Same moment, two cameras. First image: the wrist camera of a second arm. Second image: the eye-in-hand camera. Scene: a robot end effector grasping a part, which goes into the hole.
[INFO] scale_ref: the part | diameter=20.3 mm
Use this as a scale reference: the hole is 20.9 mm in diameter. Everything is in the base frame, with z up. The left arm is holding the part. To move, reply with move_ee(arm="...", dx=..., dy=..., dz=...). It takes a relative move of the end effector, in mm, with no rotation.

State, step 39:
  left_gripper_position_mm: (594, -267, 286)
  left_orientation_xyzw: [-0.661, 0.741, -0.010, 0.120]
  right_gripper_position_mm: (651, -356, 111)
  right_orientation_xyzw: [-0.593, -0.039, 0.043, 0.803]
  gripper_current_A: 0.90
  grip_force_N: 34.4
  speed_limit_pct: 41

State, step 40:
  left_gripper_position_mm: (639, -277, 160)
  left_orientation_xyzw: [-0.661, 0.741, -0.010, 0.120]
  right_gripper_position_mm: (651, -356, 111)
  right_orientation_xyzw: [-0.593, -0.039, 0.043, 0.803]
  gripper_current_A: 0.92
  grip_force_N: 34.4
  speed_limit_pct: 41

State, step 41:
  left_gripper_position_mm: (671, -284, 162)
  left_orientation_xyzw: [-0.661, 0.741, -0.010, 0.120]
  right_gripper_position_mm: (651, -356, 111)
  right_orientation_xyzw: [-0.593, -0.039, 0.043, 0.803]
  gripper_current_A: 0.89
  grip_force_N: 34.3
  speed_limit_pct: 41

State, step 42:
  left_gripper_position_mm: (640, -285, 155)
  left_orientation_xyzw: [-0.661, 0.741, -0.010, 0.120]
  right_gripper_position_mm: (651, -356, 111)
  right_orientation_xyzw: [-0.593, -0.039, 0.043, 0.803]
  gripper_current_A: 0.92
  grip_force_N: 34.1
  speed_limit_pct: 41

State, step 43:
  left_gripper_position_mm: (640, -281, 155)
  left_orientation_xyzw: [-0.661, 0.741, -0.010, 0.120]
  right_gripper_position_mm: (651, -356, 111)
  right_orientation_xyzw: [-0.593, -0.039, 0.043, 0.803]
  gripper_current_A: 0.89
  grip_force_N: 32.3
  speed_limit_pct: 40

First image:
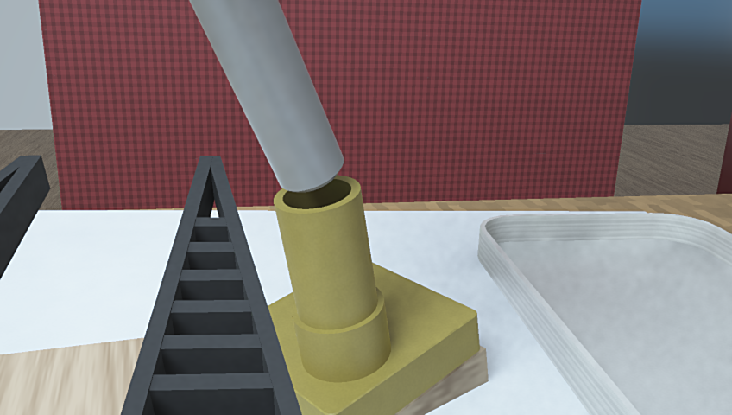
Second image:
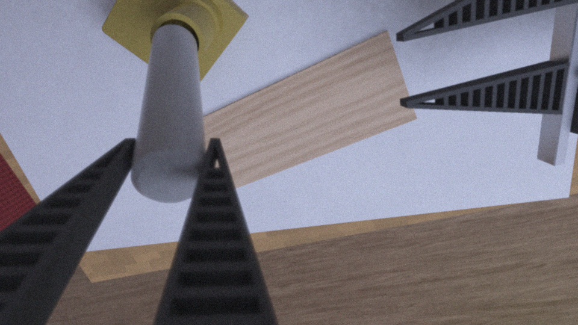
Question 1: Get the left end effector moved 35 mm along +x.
move_ee(arm="left", dx=35, dy=0, dz=0)
